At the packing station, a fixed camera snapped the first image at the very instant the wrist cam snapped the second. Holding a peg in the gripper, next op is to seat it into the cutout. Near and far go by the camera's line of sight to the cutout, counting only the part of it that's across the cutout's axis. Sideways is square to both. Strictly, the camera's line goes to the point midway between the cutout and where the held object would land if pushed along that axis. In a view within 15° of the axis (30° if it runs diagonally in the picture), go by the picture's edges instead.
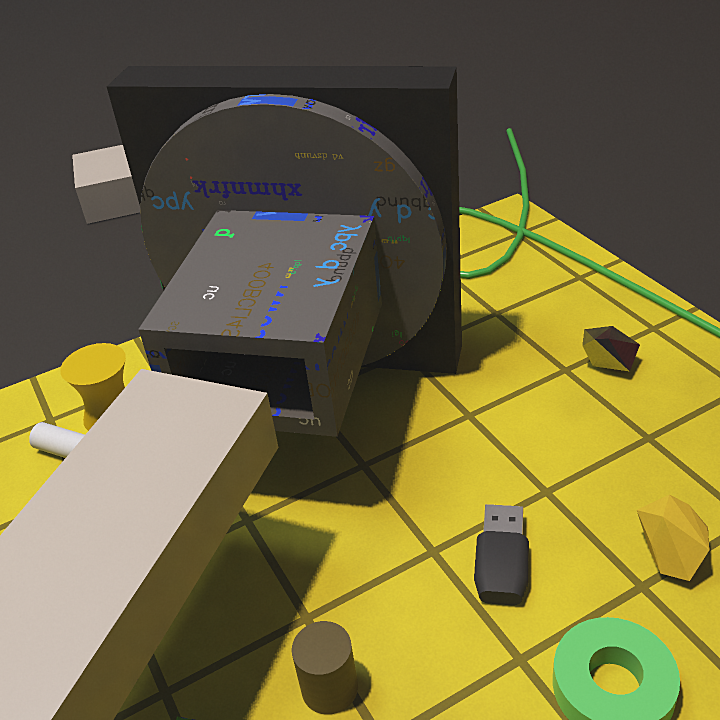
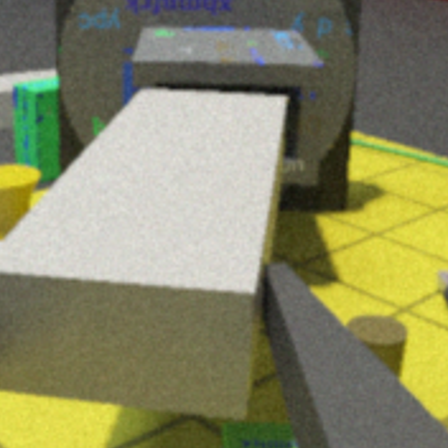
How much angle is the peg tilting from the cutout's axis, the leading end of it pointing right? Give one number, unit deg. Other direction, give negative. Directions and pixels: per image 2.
8
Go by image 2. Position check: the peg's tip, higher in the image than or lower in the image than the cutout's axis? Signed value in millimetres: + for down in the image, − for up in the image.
-1.3
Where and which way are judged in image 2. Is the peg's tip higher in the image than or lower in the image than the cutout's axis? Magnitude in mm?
1.3 mm higher
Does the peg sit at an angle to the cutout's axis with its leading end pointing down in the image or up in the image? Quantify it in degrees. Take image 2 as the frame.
0°
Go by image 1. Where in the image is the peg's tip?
(209, 408)
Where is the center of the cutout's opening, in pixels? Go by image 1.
(239, 384)
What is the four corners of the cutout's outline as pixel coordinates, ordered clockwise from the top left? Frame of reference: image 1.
(163, 348), (304, 358), (314, 419), (181, 407)
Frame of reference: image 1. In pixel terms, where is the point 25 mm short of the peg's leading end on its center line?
(165, 470)
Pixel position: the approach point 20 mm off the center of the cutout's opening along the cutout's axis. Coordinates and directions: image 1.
(217, 431)
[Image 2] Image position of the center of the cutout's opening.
(227, 123)
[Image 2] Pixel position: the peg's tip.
(212, 129)
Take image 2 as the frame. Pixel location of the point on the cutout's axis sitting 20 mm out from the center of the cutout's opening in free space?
(230, 141)
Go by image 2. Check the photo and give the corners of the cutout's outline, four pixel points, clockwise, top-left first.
(154, 82), (301, 86), (297, 163), (154, 160)
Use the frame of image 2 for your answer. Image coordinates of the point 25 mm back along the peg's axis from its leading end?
(201, 154)
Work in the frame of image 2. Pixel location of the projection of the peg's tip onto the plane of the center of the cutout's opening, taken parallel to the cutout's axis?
(211, 118)
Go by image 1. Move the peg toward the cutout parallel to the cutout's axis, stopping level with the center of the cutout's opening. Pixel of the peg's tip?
(224, 379)
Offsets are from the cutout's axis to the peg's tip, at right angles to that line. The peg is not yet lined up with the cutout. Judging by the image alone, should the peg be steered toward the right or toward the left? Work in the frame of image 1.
Toward the right
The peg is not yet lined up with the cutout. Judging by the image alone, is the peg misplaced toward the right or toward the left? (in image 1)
Toward the left
